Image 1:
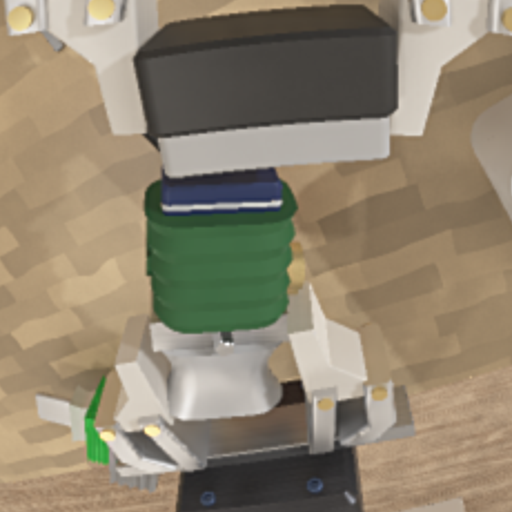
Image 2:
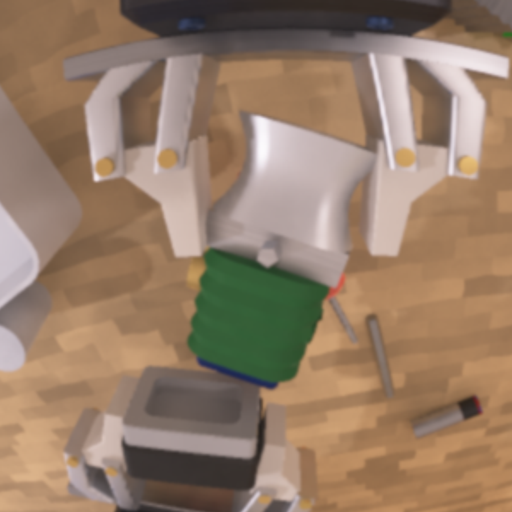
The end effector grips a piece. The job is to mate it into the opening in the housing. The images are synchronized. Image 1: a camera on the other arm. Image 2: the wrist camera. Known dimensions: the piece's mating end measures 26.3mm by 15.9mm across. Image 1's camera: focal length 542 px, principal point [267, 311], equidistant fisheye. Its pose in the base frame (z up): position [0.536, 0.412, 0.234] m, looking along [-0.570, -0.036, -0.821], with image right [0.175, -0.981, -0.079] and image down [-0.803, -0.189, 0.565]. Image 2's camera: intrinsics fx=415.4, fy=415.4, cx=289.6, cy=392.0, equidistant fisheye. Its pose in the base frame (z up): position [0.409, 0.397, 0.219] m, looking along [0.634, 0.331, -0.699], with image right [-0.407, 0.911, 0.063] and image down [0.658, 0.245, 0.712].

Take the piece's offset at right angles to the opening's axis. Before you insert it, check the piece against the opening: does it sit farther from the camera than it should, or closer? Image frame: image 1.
Farther
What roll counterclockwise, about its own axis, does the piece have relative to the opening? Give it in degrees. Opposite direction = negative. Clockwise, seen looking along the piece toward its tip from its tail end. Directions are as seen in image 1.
-10
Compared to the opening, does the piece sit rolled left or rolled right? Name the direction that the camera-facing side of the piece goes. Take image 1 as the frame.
right
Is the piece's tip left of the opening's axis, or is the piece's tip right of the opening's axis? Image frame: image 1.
left
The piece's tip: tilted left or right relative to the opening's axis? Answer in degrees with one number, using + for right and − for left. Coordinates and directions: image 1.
+9
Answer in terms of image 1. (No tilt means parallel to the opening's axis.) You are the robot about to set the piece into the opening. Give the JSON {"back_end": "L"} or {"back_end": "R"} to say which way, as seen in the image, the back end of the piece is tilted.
{"back_end": "L"}
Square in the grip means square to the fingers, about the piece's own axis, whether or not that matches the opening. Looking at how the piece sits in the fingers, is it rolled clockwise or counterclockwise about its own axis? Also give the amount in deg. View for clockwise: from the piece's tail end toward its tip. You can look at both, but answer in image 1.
clockwise, 10°
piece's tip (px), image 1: [219, 169]
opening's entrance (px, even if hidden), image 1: [275, 136]
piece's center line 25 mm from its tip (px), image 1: [219, 261]
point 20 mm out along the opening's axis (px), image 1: [284, 221]
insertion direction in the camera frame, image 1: [-0.10, -0.77, -0.63]
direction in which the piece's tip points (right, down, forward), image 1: [0.05, -0.77, -0.63]
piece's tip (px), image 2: [241, 364]
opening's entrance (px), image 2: [195, 399]
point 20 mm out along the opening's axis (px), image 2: [195, 346]
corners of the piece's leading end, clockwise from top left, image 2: [211, 340], [282, 364], [274, 391], [196, 364]
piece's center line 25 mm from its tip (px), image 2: [260, 295]
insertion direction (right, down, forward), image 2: [-0.14, 0.76, 0.63]
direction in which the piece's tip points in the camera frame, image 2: [-0.29, 0.74, 0.61]
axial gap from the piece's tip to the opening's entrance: 9.6 mm
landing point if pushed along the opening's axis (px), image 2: [239, 387]
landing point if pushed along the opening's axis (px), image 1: [213, 130]
